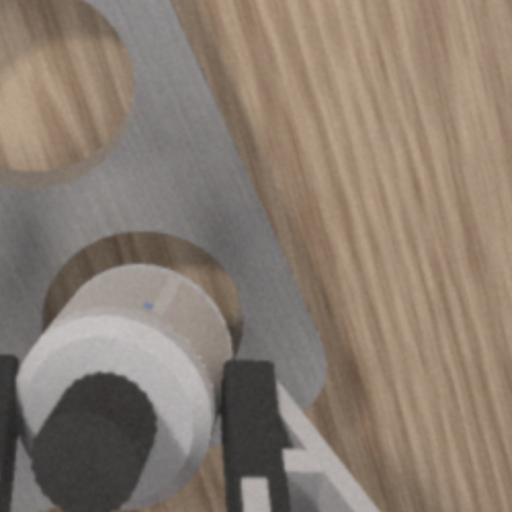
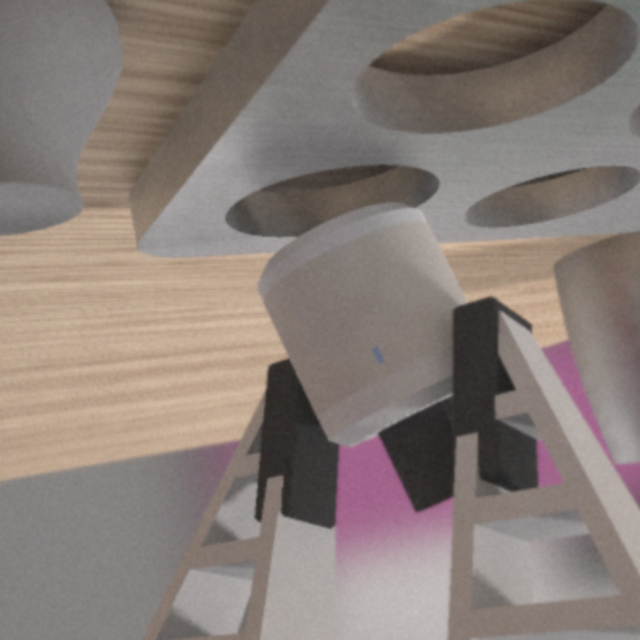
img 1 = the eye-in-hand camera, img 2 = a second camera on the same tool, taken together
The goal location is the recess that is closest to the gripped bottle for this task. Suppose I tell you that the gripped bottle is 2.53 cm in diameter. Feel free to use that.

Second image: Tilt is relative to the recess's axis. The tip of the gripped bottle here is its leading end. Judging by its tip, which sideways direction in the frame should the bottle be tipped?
Right
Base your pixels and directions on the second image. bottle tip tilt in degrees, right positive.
-14
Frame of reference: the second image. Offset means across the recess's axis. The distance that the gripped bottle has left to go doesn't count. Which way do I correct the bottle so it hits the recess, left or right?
right
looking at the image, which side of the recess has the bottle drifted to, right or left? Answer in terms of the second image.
left
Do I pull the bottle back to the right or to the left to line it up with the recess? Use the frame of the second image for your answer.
right
